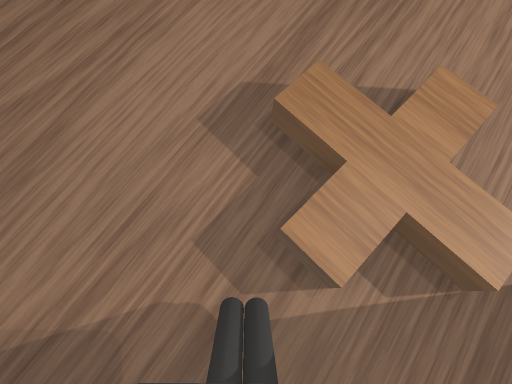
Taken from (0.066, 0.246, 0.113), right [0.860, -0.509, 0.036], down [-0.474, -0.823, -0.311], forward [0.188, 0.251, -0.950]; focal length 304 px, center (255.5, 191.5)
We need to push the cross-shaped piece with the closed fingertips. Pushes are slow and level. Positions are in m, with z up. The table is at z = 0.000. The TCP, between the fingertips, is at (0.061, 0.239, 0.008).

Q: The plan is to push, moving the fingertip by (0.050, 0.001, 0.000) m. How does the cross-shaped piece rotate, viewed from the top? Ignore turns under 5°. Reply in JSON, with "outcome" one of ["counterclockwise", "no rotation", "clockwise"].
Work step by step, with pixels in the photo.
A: The push goes from (243, 321) to (364, 240).
In the photo, it goes mostly right.
The center of mass is at (388, 170).
The push's line passes below the center of mass.
Pushing right, below the center of mass, turns it counterclockwise.
Answer: {"outcome": "counterclockwise"}

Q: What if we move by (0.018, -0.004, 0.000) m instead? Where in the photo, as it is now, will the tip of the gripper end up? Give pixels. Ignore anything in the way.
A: (299, 302)
